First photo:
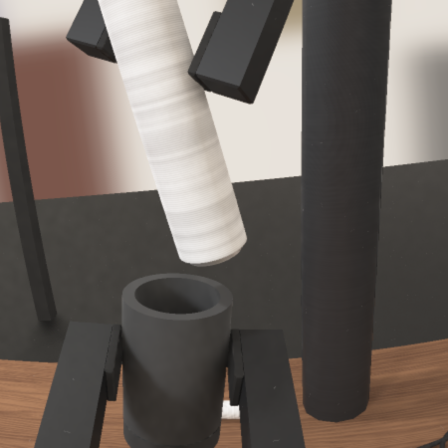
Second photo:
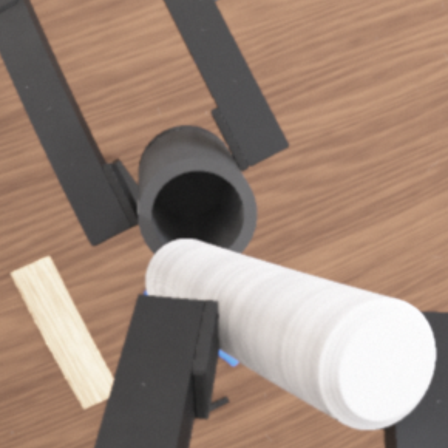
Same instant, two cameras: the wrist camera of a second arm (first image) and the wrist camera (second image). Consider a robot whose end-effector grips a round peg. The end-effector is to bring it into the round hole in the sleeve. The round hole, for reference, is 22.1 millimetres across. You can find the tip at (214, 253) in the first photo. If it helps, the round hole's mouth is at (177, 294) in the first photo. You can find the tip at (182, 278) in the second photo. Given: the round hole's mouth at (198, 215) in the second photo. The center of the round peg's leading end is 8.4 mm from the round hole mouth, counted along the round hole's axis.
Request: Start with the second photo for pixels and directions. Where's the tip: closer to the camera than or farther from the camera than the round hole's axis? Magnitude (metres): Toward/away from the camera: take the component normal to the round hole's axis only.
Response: Farther, 0.0115 m
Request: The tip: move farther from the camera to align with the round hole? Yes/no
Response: No
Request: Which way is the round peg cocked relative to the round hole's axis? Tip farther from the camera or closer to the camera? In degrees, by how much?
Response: Farther, 8°
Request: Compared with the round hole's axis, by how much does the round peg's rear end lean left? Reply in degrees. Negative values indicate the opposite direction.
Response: -17
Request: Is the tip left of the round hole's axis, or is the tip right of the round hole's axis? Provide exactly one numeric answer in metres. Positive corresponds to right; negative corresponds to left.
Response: -0.0066
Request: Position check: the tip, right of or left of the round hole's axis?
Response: Left
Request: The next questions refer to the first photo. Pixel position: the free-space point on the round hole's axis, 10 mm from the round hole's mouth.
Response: (179, 258)
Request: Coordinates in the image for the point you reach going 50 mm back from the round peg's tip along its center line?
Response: (159, 72)
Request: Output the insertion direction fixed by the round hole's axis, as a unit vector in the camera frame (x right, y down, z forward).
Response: [-0.04, 0.99, 0.15]
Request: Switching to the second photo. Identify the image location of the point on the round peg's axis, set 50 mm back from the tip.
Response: (277, 321)
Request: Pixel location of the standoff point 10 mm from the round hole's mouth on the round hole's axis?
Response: (201, 228)
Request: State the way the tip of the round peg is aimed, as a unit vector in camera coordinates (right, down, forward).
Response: [-0.47, 0.12, 0.88]
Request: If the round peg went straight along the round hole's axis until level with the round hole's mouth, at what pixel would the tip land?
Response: (180, 266)
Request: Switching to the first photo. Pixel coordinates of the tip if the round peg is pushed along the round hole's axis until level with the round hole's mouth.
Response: (213, 281)
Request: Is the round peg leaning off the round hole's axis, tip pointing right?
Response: Yes
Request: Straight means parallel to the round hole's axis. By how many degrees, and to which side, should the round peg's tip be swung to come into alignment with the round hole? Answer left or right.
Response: 19 degrees, left
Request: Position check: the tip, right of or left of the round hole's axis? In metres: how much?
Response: Right, 0.0092 m
